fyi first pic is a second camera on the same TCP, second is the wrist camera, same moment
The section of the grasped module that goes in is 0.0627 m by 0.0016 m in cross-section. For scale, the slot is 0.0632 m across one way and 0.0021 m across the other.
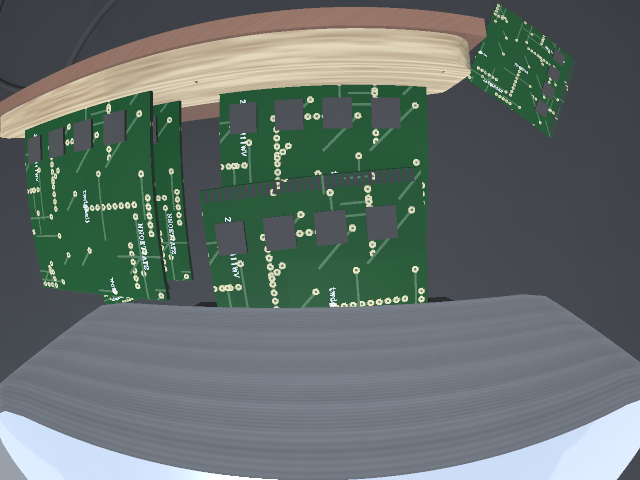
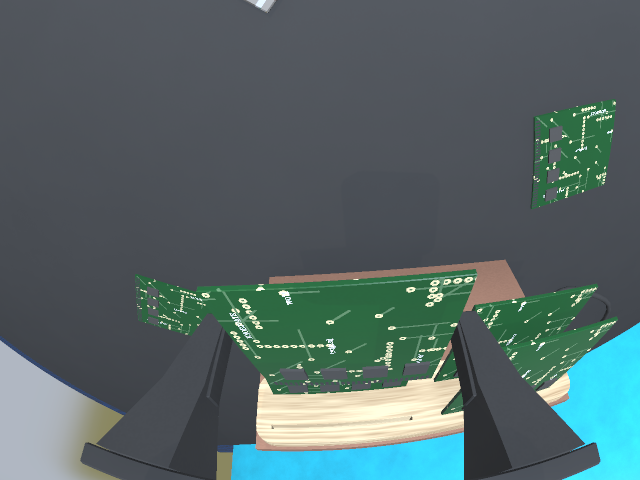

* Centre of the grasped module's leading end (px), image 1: (308, 176)
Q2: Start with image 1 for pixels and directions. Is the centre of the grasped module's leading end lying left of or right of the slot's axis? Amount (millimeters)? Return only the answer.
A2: Left, 2.6 mm
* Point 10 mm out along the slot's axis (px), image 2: (342, 419)
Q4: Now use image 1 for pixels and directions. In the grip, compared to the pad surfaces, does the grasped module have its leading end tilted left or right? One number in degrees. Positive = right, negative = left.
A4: -5
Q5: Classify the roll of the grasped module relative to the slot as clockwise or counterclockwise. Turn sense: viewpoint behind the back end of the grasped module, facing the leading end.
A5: Clockwise
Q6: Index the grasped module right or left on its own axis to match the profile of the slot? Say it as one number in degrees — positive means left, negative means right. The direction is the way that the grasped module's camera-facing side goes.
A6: 4
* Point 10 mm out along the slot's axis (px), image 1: (317, 108)
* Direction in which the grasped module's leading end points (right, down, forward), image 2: [0.14, 0.69, 0.71]
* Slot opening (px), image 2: (342, 425)
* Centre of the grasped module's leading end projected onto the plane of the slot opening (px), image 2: (348, 404)
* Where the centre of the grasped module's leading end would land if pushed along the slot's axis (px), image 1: (306, 80)
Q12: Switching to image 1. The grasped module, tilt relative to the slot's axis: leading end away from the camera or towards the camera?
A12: Away
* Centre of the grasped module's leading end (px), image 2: (350, 382)
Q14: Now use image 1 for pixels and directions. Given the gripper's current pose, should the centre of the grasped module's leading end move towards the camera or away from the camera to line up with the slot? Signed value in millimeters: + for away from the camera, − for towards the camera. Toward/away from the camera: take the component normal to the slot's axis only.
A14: -10.2
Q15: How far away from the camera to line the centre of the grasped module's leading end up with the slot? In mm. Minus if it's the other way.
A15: -10.2
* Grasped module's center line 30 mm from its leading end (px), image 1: (319, 282)
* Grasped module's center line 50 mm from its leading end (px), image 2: (338, 321)
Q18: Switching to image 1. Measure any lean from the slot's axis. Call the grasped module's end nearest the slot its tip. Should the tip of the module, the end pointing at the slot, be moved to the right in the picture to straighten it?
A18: Yes
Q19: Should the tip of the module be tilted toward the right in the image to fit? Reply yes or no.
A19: yes
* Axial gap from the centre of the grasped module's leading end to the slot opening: 26.9 mm
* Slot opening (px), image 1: (316, 69)
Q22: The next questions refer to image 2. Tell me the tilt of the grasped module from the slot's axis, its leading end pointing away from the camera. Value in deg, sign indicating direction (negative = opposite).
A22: 5
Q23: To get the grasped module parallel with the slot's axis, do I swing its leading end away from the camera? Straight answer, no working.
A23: No
